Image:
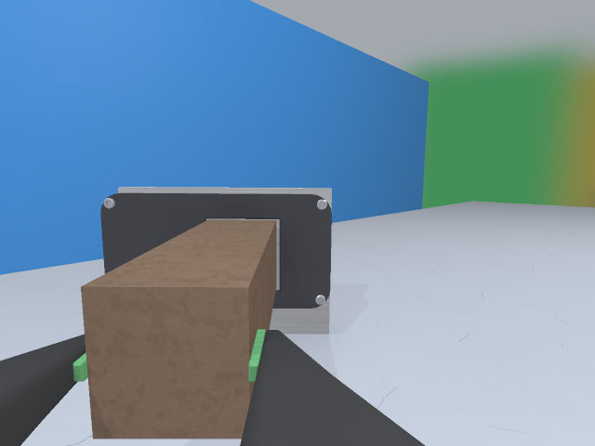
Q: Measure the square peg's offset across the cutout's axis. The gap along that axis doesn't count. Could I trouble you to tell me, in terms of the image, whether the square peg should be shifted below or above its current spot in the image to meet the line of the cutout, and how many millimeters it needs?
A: Below, 1.2 mm
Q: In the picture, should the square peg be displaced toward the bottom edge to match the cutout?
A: Yes
